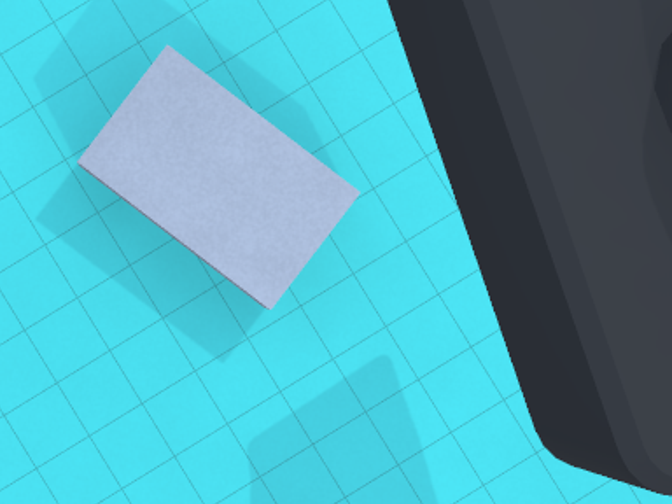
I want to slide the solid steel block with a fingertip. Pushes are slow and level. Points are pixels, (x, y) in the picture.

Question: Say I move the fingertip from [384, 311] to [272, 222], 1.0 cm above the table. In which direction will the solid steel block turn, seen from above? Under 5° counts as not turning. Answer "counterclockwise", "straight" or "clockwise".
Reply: straight
